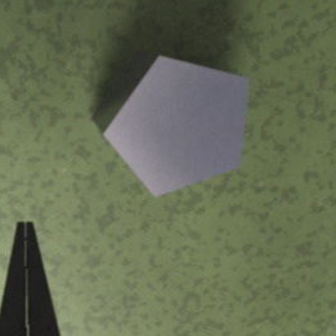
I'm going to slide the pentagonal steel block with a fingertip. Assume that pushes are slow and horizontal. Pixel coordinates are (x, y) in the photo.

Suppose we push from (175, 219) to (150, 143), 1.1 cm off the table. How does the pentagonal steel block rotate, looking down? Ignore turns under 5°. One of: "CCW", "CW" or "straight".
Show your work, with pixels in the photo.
In the photo, it goes mostly up.
The center of mass is at (167, 120).
The push's line passes left of the center of mass.
Pushing up, left of the center of mass, turns it clockwise.
Answer: CW
